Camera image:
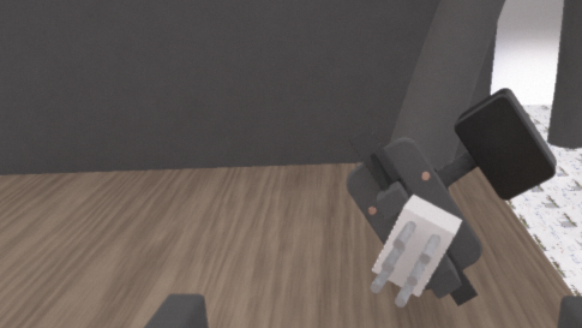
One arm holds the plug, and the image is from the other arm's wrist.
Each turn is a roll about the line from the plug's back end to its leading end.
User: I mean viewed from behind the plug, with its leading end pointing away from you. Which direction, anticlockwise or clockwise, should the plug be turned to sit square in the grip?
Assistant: Anticlockwise
